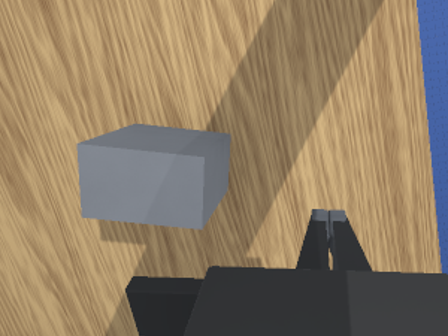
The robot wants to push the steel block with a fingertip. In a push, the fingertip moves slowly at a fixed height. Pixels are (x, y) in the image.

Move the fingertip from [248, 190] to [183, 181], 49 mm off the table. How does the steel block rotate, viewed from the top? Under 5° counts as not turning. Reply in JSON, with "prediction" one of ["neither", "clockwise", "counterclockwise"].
{"prediction": "neither"}
